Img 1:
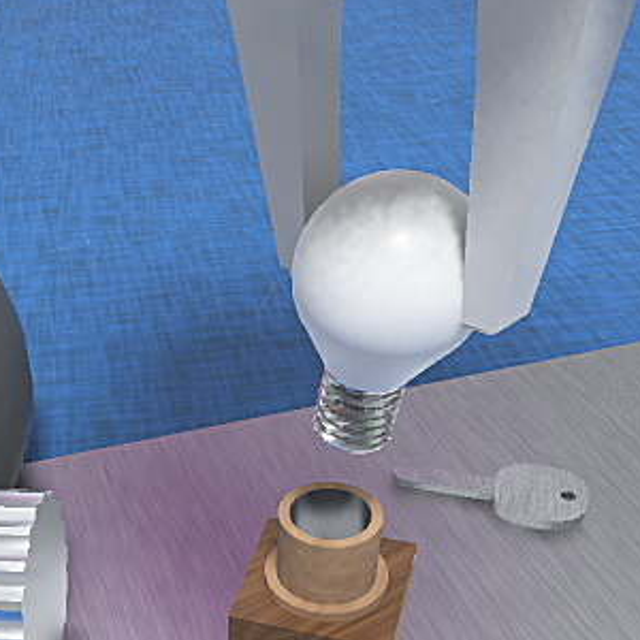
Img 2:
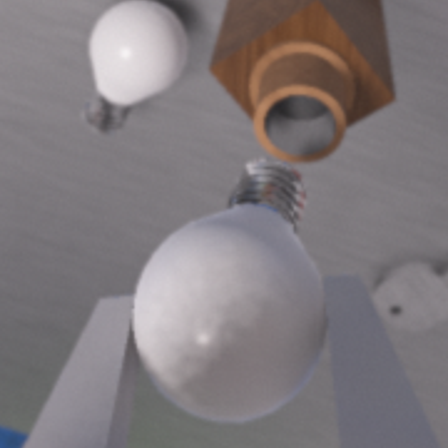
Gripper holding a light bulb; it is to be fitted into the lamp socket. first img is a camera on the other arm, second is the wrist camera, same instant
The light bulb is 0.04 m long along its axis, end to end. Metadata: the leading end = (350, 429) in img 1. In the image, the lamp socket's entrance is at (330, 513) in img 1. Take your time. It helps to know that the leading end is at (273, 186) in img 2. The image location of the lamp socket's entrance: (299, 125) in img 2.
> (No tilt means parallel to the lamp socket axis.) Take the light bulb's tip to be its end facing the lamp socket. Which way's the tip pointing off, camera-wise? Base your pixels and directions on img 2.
Toward the camera.
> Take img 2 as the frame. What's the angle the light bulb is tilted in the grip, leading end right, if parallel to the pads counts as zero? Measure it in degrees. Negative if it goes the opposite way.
13
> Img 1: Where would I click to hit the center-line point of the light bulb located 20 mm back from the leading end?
(379, 319)
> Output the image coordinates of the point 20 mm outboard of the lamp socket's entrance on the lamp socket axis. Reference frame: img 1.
(338, 413)
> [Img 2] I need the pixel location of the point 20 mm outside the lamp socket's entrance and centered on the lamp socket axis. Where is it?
(295, 193)
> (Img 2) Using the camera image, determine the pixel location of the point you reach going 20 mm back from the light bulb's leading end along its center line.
(243, 274)
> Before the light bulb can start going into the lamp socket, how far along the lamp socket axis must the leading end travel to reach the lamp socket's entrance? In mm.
19 mm
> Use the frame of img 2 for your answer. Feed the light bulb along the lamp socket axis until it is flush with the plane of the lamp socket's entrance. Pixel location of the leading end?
(279, 121)
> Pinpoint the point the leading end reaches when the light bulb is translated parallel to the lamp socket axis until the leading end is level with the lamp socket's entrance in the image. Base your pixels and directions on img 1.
(342, 526)
